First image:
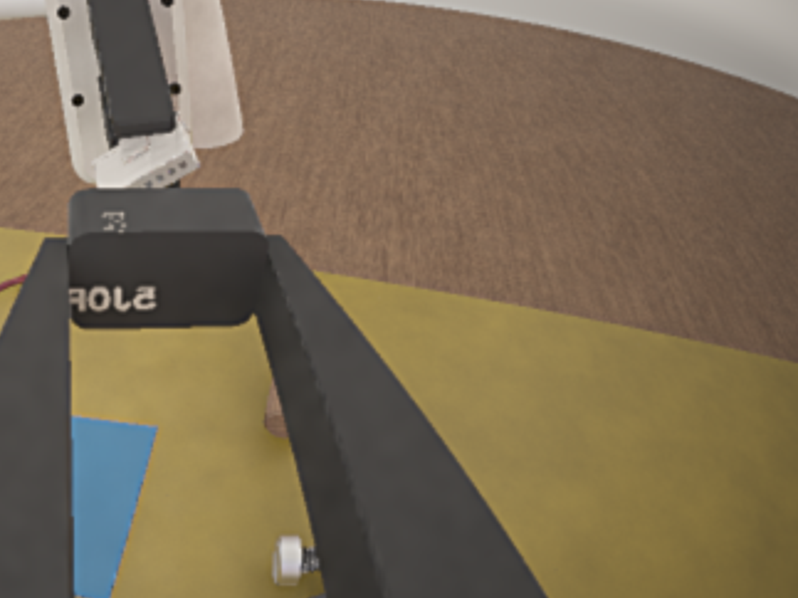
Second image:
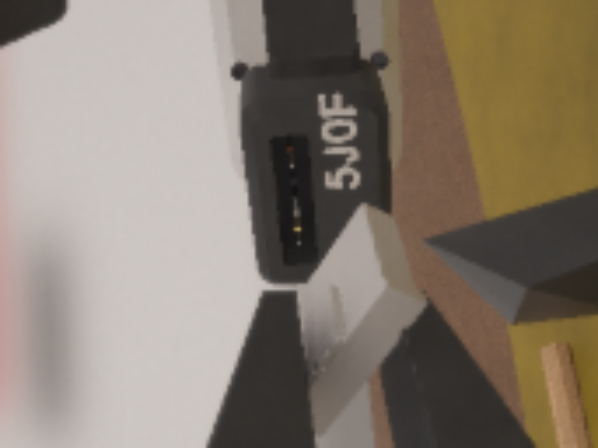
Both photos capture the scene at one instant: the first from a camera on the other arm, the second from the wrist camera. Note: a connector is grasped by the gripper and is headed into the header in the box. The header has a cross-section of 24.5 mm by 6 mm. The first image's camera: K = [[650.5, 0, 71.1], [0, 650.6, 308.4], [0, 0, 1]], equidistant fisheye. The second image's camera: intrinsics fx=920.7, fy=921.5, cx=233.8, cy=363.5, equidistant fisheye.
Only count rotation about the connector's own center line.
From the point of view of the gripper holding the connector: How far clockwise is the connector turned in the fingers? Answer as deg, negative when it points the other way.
26.3

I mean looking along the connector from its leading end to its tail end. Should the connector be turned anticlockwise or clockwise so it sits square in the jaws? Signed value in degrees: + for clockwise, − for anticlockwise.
26.3

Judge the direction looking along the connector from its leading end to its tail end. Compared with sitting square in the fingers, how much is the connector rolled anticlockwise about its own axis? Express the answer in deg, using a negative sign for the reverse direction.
26.3

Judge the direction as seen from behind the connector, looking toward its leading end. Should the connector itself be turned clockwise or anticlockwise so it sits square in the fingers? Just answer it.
Anticlockwise

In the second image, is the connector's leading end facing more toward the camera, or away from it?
Away
